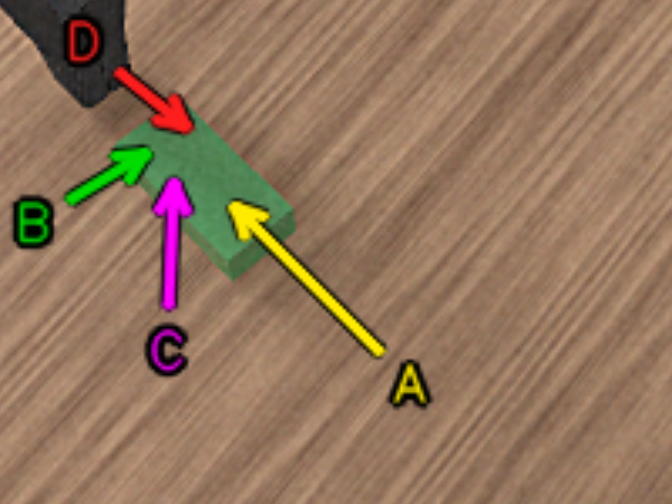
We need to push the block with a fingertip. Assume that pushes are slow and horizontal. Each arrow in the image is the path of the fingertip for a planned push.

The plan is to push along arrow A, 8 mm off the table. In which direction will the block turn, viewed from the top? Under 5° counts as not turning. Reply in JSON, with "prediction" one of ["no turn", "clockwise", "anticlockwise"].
{"prediction": "no turn"}
